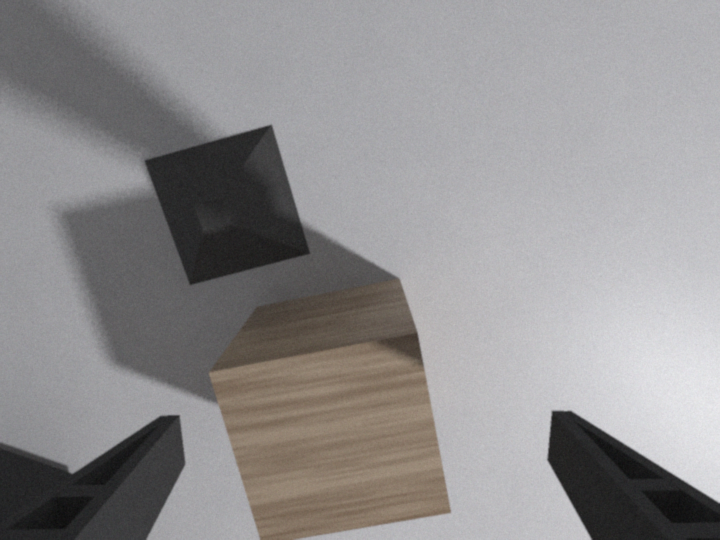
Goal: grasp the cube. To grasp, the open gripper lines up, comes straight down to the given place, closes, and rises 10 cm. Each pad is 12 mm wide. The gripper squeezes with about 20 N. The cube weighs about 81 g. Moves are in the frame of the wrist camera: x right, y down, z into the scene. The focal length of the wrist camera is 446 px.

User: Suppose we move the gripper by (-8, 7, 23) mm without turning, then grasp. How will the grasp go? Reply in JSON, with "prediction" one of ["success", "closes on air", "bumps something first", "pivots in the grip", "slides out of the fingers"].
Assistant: {"prediction": "success"}
